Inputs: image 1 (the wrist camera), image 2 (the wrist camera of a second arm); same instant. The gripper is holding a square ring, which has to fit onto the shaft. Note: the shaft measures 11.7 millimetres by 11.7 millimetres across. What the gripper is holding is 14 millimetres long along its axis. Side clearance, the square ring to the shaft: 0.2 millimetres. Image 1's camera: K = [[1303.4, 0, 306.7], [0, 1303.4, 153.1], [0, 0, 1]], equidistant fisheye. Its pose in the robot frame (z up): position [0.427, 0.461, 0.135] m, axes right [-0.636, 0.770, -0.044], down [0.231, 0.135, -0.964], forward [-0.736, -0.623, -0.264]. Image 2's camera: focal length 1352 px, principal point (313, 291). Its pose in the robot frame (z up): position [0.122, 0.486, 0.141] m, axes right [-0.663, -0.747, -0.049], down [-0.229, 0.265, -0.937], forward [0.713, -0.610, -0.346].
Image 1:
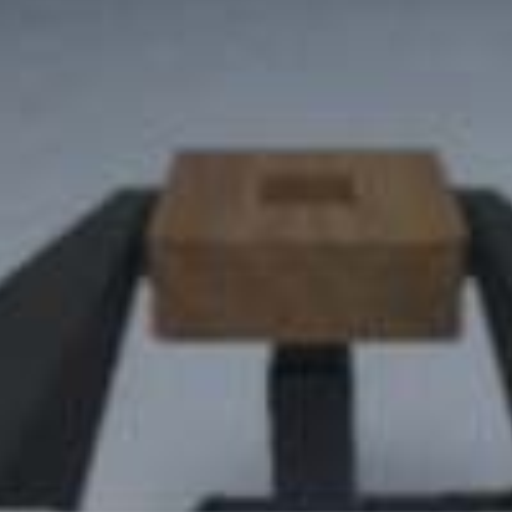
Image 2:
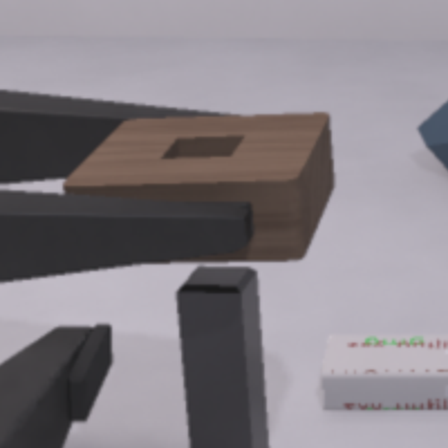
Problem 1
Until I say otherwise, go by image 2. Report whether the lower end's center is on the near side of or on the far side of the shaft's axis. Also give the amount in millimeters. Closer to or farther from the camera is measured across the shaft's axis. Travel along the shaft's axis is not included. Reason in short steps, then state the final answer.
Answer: Image 2: lower end at (212, 222), shaft at (216, 275)
Image 1: lower end at (307, 284), shaft at (310, 349)
Let g be the gap along the axis, d the offset away from image 2's camera, and s the offset to the right in image 2
s ≈ -0.1 mm
In image 2 it looks 9.1 mm out along the axis: 0.94 g + 0.33 d = 9.1
In image 1 it looks 0.0 mm across the axis (right is positive): -0.97 d - 0.23 s = 0.0
Solving: g = 9.7 mm, d = 0.0 mm
Answer: 0.0 mm

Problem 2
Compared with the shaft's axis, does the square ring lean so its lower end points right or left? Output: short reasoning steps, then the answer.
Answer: Lower end at (212, 222)
10 mm back along its center line: (205, 167)
If it were straight, that would be at (207, 166)
The difference has a component of 2.1 px left
At about 5.91 px/mm, that's 2.1 / 5.91 = 0.4 mm
Its back end leans asin(0.4 / 10) = 2° that way, so its lower end points right
Answer: Right

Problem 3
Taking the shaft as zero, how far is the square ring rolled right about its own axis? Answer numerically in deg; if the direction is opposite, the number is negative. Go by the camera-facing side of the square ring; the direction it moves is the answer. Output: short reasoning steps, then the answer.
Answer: Across its lower end, its midline runs from (106, 225) to (321, 220)
Matched to the shaft, that would run from (107, 223) to (320, 221)
So it's rolled about 3° right
Answer: 3

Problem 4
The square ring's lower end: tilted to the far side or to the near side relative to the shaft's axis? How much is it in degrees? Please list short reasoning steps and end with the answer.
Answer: If it were straight, the square ring would be seen about 73° from end-on
It's seen about 71° from end-on
Its back end leans 73 - 71 = 2° to the near side, so its lower end points to the far side
Answer: 2° to the far side
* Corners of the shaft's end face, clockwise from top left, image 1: (278, 336), (345, 335), (344, 363), (273, 364)
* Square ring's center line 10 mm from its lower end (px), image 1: (307, 214)
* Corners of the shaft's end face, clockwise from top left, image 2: (198, 265), (249, 266), (236, 285), (182, 284)
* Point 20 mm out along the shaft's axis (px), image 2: (208, 164)
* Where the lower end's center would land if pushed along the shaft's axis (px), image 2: (216, 275)
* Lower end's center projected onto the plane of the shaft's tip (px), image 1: (310, 349)
